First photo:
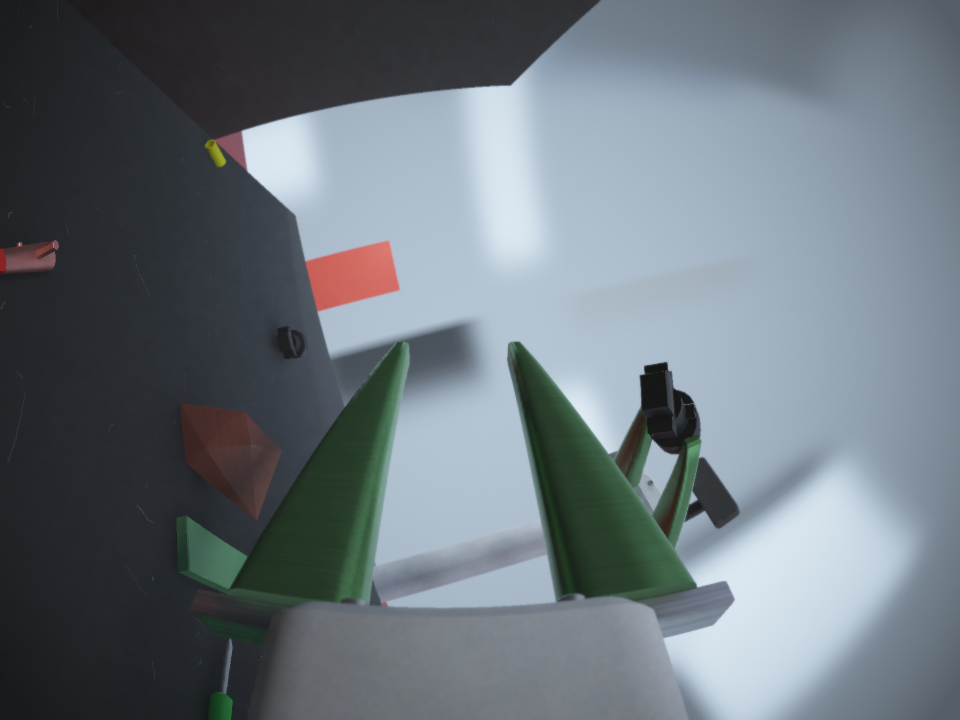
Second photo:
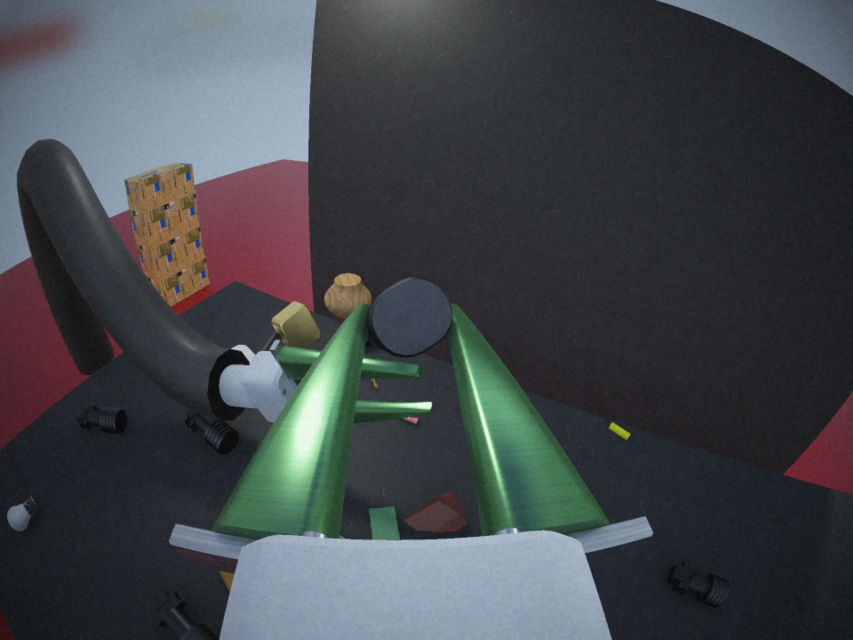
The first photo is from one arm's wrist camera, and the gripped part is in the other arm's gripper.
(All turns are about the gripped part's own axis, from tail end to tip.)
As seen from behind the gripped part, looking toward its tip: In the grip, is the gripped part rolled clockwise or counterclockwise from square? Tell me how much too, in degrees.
counterclockwise, 31 degrees

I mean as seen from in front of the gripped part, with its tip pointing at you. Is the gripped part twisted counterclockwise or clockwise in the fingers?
clockwise

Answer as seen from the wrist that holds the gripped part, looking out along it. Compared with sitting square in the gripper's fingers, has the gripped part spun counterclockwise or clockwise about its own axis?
counterclockwise

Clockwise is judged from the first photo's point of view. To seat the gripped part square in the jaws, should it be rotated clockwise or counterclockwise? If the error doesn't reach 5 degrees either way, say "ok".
counterclockwise
